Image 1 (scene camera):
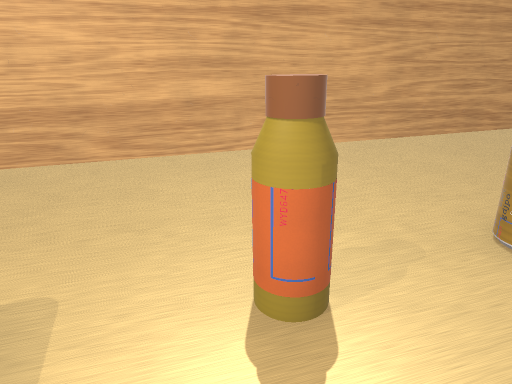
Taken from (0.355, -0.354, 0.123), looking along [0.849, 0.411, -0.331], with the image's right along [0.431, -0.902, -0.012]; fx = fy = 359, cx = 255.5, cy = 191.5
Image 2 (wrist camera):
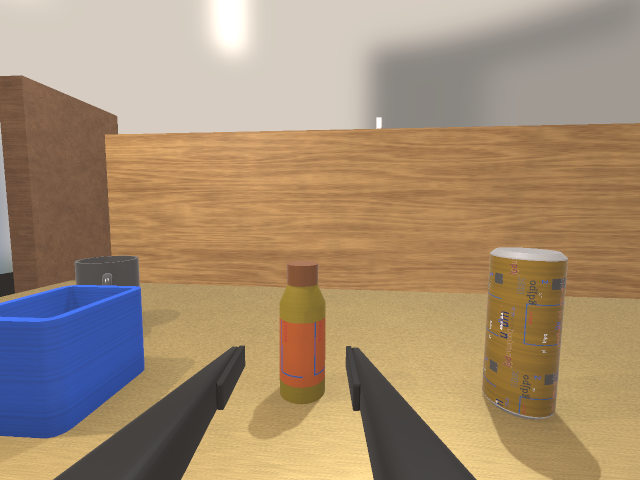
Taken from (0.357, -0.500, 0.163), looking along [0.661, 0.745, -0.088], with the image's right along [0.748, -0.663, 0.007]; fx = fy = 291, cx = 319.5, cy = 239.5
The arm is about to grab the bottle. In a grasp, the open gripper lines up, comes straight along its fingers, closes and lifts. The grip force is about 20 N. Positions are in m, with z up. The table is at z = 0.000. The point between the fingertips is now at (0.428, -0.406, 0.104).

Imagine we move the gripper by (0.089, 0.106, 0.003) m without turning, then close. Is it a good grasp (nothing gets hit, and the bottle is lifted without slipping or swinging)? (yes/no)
yes

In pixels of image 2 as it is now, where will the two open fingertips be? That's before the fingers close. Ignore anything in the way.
(280, 277) and (328, 278)

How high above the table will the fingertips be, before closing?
0.106 m
